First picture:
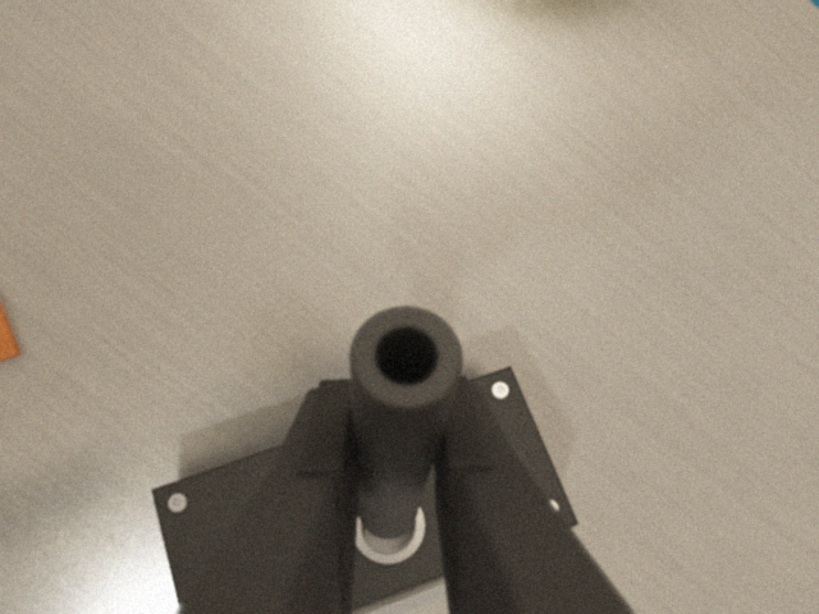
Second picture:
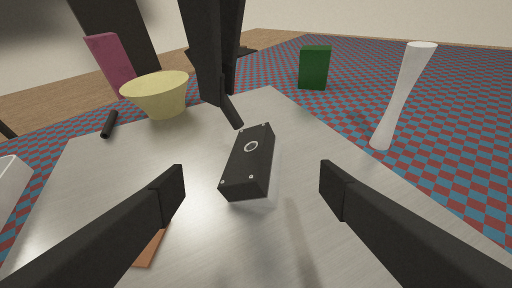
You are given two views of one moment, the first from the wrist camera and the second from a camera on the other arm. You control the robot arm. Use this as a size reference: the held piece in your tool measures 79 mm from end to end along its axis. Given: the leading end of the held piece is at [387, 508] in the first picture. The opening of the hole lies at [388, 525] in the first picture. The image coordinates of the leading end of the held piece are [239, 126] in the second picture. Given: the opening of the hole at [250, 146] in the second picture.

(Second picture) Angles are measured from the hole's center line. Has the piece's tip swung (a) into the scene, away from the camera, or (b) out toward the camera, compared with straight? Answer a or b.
b

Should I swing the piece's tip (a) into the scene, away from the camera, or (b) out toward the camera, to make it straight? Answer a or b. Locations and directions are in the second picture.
a

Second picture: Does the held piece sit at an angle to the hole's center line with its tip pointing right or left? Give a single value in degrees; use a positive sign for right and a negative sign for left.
+1.1
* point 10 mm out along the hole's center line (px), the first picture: [388, 519]
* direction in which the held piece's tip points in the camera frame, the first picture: [-0.05, 0.44, 0.90]
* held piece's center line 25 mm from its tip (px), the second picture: [225, 105]
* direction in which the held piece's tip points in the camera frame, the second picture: [0.45, 0.75, 0.48]
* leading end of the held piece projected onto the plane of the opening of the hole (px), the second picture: [250, 146]
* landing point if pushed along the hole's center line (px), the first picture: [388, 524]
